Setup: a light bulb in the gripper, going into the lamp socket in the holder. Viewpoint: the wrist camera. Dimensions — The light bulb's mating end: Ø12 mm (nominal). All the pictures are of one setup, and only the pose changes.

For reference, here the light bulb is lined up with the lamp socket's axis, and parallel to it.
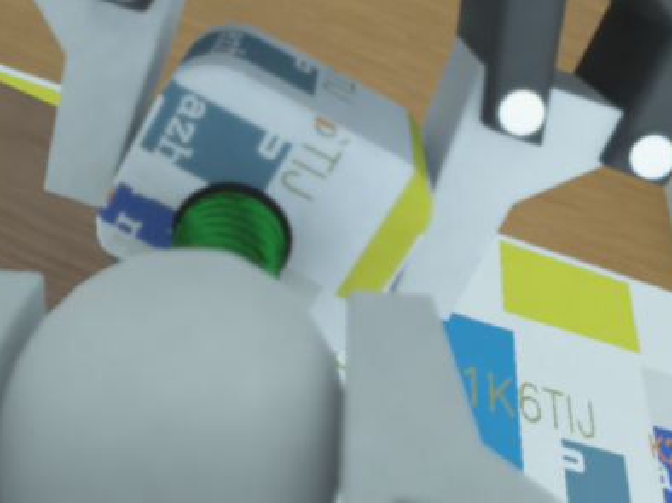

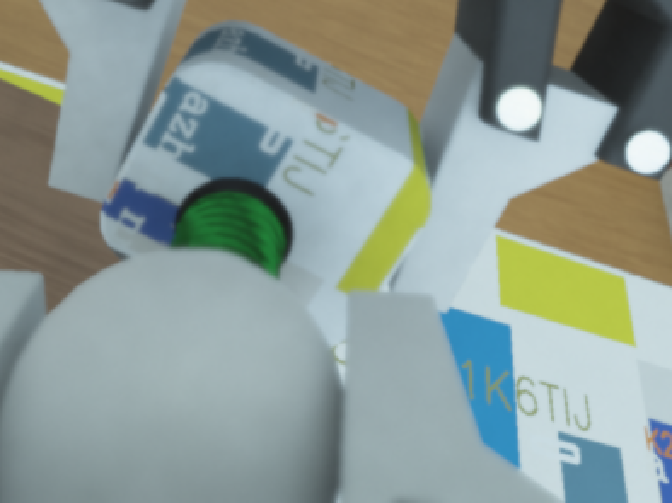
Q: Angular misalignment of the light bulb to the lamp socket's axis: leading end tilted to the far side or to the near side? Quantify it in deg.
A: far side, 0.2°
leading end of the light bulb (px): (231,238)
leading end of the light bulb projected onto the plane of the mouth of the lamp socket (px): (233,230)

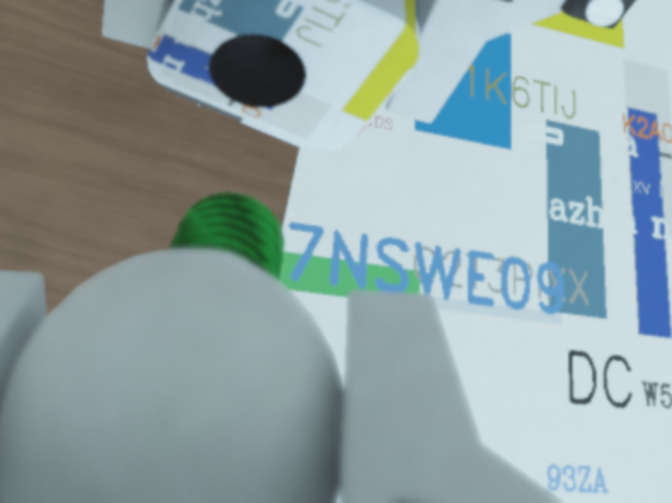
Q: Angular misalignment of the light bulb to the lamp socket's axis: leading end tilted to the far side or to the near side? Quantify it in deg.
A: far side, 20.9°
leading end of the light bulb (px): (231,238)
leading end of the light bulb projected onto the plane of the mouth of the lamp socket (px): (262,70)

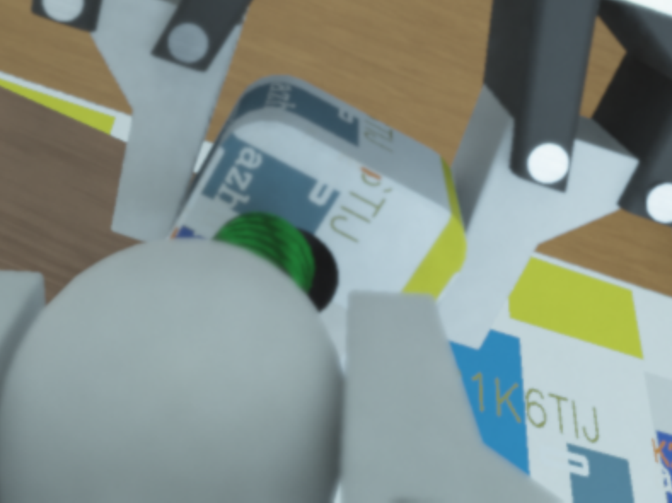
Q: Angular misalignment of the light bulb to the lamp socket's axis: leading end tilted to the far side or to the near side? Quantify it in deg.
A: far side, 5.7°
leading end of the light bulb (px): (261,260)
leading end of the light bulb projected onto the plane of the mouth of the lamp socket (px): (269,223)

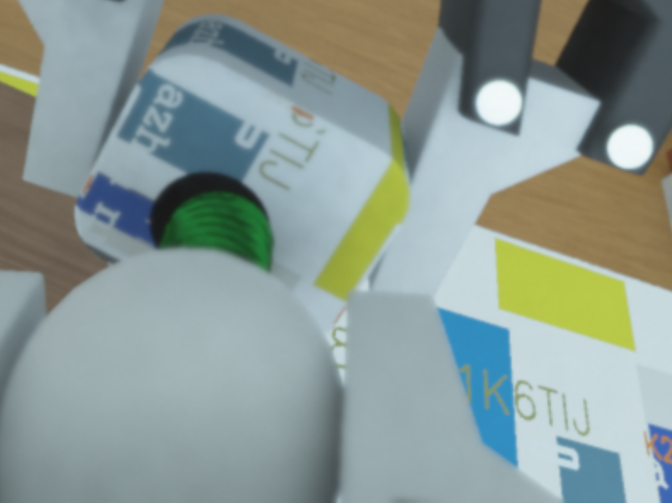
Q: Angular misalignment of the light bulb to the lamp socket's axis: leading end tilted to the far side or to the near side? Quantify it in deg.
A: far side, 0.9°
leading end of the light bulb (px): (220,238)
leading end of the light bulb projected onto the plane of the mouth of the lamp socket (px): (221,236)

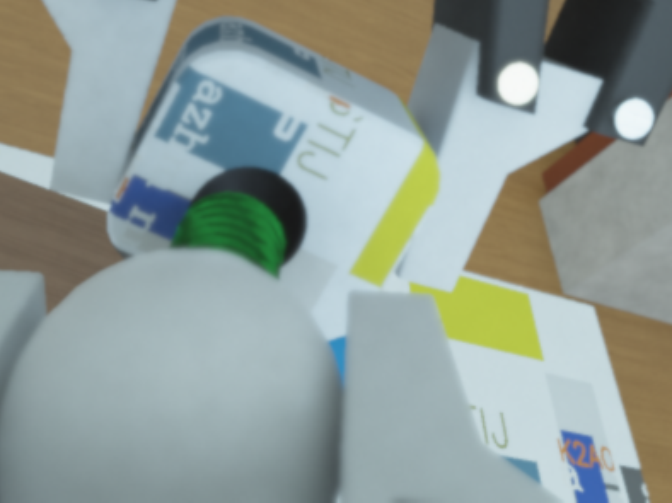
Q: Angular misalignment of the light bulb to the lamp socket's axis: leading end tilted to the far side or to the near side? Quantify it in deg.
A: near side, 2.9°
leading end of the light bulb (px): (231,238)
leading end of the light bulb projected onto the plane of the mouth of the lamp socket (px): (231,233)

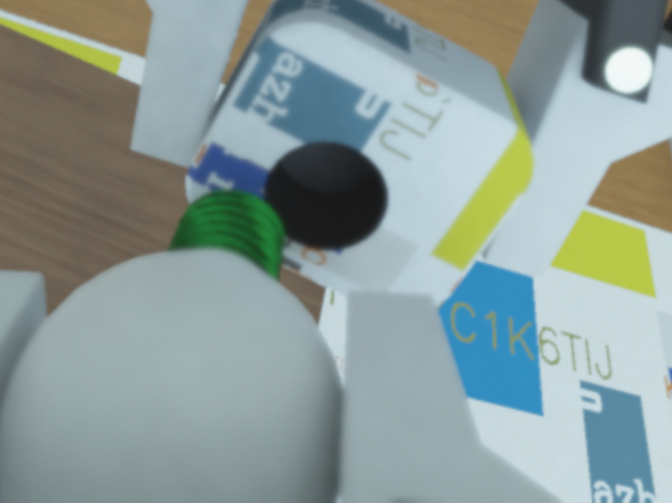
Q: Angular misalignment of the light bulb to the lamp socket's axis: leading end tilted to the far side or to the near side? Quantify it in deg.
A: far side, 2.0°
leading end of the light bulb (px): (231,234)
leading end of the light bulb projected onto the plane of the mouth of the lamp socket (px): (232,232)

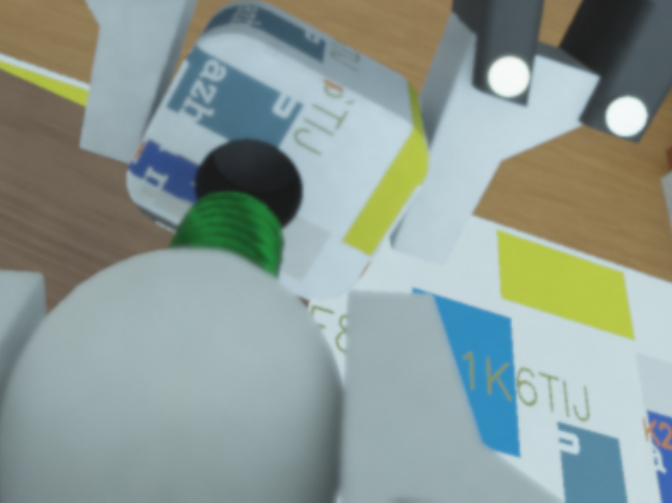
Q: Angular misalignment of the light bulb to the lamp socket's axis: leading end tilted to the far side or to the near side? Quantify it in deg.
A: far side, 0.1°
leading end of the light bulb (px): (231,238)
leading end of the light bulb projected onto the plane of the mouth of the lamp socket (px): (245,189)
